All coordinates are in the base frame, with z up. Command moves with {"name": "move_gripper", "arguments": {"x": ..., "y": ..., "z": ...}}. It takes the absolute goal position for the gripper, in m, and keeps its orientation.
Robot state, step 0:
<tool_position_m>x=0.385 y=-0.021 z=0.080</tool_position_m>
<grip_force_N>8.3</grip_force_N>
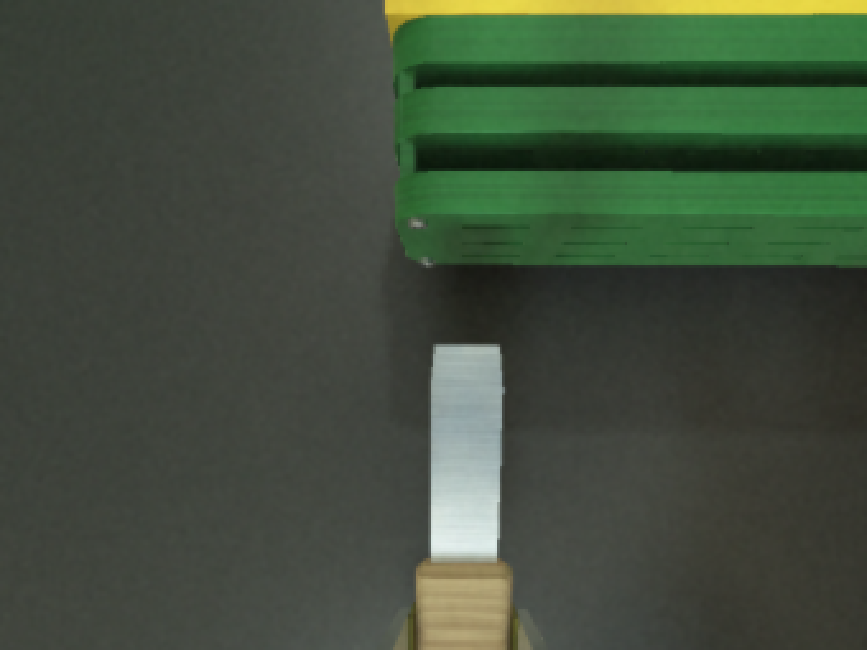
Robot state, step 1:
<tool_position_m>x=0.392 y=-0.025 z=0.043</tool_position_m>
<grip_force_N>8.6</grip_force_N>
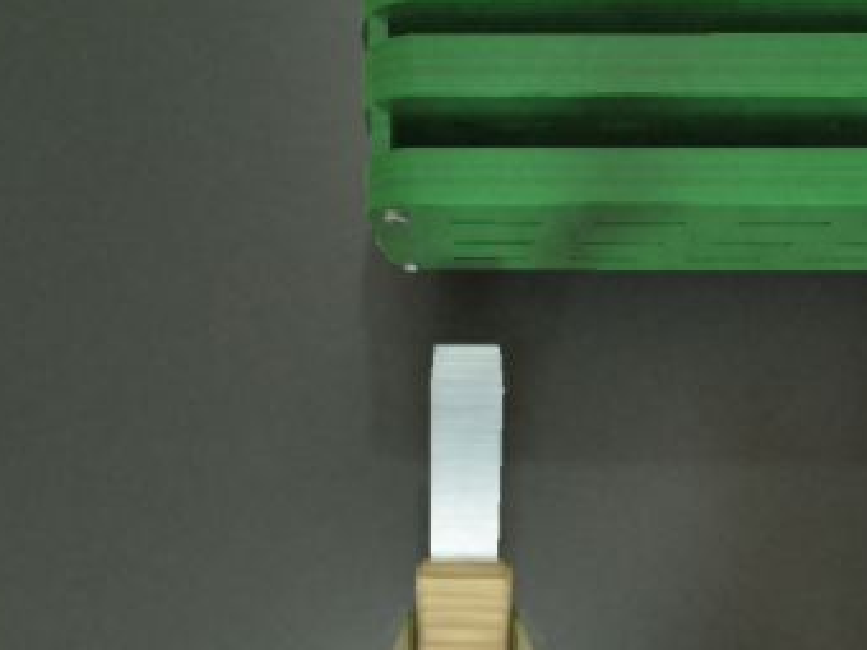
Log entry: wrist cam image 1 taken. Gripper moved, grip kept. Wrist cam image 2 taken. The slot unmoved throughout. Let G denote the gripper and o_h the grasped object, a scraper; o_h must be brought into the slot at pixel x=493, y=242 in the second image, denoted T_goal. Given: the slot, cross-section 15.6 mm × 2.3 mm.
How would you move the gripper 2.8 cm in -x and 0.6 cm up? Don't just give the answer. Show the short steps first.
Now at x=0.392 y=-0.025 z=0.043
Move by x=-0.028 y=0.000 z=0.006
x: 0.392 - 0.028 = 0.364
y: -0.025 + 0.000 = -0.025
z: 0.043 + 0.006 = 0.049
=> {"name": "move_gripper", "arguments": {"x": 0.364, "y": -0.025, "z": 0.049}}
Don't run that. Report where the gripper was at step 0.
x=0.385 y=-0.021 z=0.080
